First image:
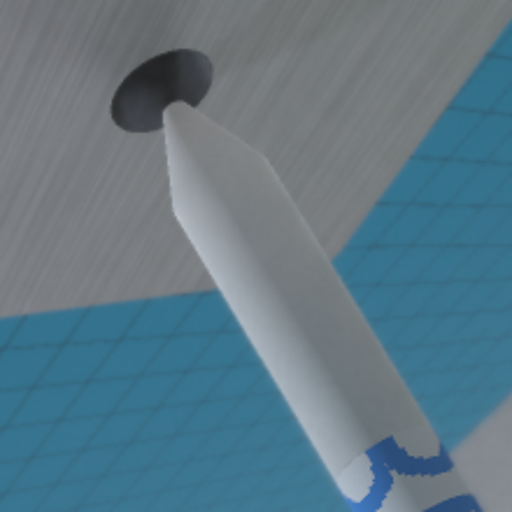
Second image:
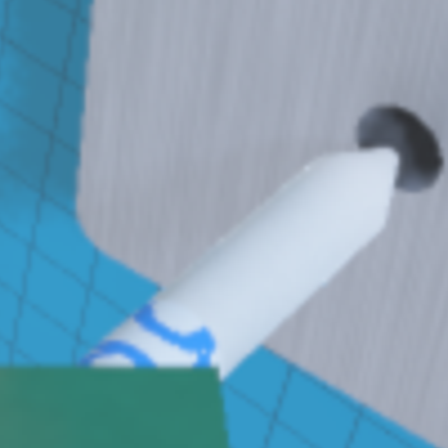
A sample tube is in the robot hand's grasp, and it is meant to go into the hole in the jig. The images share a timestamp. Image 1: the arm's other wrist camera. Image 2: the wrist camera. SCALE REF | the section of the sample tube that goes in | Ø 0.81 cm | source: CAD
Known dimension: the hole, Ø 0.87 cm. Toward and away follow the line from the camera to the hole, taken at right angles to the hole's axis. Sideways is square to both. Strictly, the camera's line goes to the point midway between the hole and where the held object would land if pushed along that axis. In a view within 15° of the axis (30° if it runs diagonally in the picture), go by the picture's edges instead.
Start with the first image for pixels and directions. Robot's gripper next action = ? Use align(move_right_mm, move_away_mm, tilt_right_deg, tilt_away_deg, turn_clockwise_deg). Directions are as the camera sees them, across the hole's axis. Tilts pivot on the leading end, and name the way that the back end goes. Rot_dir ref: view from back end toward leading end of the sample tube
align(0.0, 0.0, 1, 0, 0)
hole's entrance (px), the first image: (162, 92)
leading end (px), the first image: (174, 110)
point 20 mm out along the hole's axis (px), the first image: (299, 304)
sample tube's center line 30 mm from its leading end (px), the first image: (373, 438)
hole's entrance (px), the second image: (398, 148)
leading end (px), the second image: (388, 157)
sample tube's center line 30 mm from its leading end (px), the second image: (191, 334)
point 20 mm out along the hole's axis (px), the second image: (269, 260)
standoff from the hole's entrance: 2 mm
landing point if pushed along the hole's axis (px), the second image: (398, 148)
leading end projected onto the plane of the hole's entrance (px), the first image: (162, 92)
